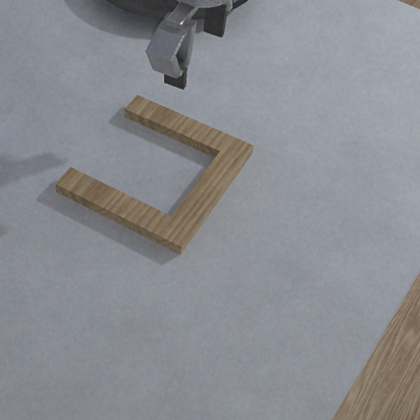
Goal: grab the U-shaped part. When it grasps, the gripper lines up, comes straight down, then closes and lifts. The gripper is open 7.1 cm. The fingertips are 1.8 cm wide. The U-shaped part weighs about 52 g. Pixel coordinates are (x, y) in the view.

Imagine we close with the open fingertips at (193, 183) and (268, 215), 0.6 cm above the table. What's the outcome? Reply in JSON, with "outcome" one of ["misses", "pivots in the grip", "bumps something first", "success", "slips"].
{"outcome": "success"}
